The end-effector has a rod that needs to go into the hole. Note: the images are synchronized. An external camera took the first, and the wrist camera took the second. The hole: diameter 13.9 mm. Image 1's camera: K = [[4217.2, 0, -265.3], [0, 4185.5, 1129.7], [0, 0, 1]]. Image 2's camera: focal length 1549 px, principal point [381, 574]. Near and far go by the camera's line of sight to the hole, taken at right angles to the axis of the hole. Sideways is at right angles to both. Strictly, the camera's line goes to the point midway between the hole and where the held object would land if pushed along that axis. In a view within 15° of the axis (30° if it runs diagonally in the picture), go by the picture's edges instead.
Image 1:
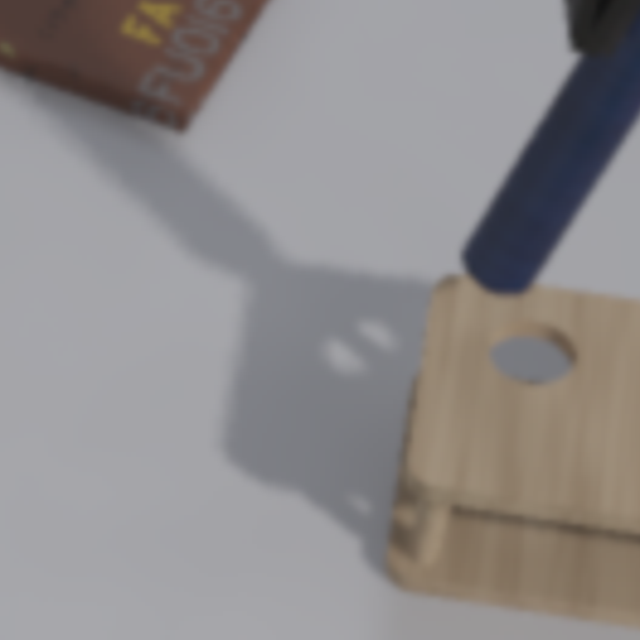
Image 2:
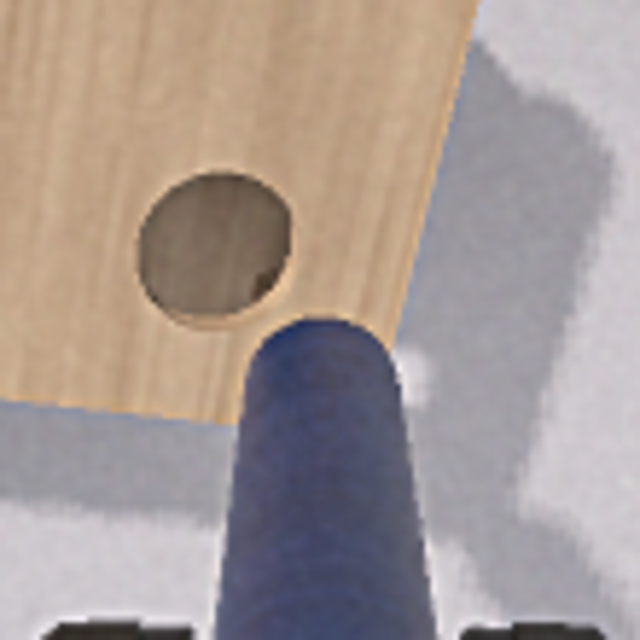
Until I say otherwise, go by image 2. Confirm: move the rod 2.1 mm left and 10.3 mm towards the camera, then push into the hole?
Not yet. Tilt the rod's back end 9° right and 10° away from the camera, pivoting on its tip. Then make that move, and slide it straight in.
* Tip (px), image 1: [495, 269]
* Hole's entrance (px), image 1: [532, 352]
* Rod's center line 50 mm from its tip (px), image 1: [630, 53]
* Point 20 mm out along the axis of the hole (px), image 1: [555, 261]
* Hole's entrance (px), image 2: [219, 254]
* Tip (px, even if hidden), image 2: [322, 388]
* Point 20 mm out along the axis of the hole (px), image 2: [267, 344]
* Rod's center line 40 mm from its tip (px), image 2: [325, 612]
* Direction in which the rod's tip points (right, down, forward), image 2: [-0.04, -0.44, 0.90]
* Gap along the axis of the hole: 10.0 mm
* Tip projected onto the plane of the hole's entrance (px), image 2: [295, 341]
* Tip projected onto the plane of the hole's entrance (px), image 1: [485, 314]
